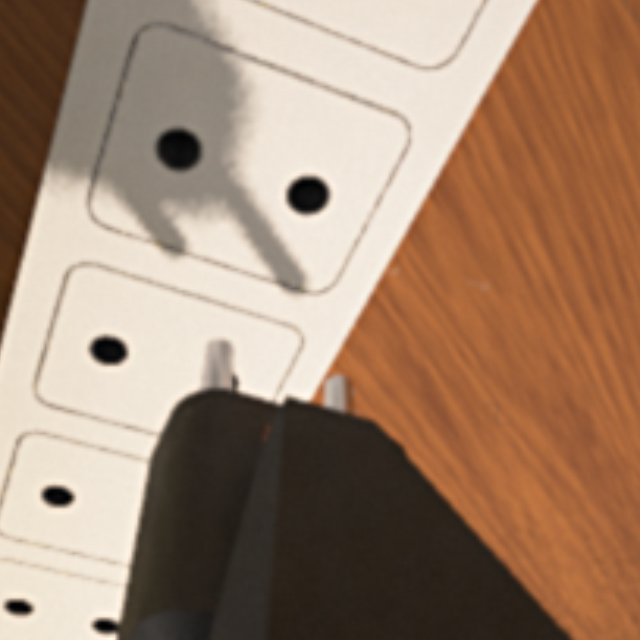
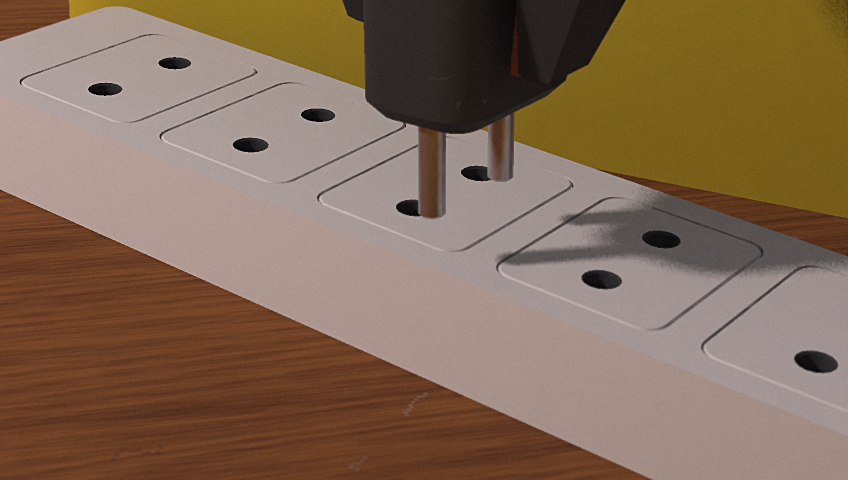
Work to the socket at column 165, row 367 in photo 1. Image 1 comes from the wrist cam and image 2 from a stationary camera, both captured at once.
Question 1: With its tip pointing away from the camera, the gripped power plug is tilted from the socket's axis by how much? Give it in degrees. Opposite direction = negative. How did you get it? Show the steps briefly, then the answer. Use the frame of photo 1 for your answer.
If it were straight, the gripped power plug would be seen about 40° from end-on
It's seen about 44° from end-on
Its back end leans 44 - 40 = 4° farther from the camera, so its tip points closer to the camera
Answer: -4
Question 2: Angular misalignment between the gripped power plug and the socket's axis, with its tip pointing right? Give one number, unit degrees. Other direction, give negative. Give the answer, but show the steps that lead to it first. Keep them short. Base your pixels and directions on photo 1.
Tip at (280, 365)
10 mm back along its center line: (279, 416)
If it were straight, that would be at (281, 412)
The difference has a component of 2.0 px left
At about 7.18 px/mm, that's 2.0 / 7.18 = 0.3 mm
Its back end leans asin(0.3 / 10) = 2° that way, so its tip points right
Answer: +2
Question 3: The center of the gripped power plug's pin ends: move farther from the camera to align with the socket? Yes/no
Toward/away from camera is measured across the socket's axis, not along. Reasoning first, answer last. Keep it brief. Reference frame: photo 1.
Photo 1: tip at (280, 365), socket at (165, 367)
Photo 2: tip at (467, 196), socket at (447, 190)
Let g be the gap along the axis, d the offset away from photo 1's camera, and s the offset to the right in photo 1
s ≈ 17.9 mm
In photo 1 it looks -2.8 mm out along the axis: 0.65 g + 0.75 d - 0.08 s = -2.8
In photo 2 it looks 3.2 mm across the axis (right is positive): -0.95 d - 0.31 s = 3.2
Solving: g = 8.5 mm, d = -9.2 mm
Answer: yes
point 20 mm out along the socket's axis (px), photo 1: (150, 458)
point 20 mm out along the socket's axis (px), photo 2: (455, 83)
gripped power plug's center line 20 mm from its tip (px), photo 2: (467, 78)
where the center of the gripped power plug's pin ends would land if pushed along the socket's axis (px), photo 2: (463, 243)
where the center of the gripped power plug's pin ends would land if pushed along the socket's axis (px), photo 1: (279, 329)
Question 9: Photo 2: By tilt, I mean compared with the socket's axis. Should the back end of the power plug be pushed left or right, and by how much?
Right, 4°
